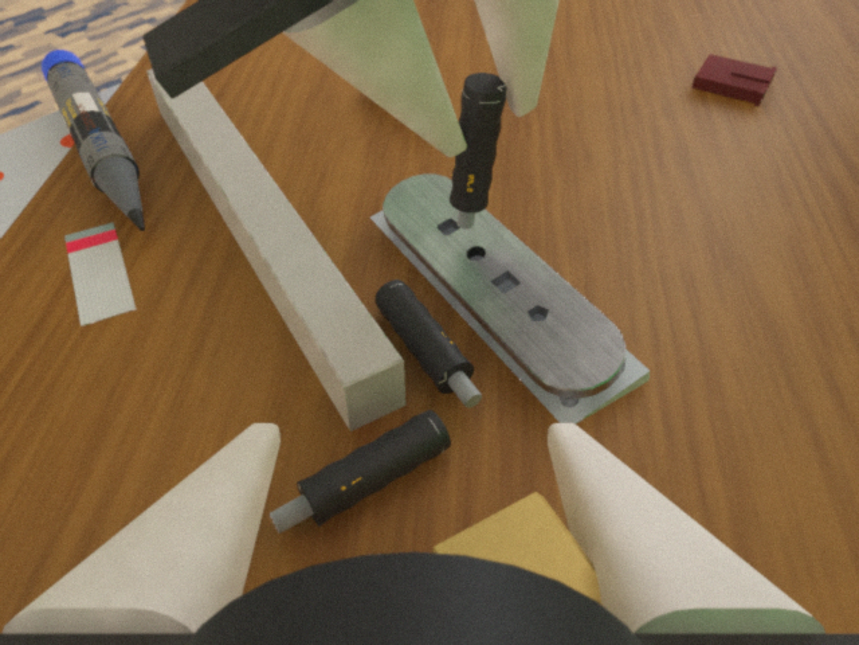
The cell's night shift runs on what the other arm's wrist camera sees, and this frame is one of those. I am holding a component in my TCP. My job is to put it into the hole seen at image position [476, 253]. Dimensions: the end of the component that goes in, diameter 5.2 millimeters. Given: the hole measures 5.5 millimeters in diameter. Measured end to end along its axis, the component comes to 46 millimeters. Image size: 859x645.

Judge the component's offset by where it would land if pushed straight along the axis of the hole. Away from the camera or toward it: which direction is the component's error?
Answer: Away from the camera.

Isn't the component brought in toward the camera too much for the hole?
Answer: No

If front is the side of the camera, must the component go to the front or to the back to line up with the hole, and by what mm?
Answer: To the front, 5.5 mm.

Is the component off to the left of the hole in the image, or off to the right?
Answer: It's off to the left.

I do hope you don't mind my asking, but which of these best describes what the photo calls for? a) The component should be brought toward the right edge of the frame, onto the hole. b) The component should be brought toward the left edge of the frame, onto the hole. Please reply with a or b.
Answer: a

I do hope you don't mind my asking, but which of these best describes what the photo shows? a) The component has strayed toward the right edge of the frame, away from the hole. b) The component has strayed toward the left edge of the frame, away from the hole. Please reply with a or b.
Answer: b

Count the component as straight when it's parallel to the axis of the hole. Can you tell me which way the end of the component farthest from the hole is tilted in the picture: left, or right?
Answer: Right

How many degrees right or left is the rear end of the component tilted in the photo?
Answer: 13° right.

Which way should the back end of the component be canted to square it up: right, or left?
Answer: It should be canted left.

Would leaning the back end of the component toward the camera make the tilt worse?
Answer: No
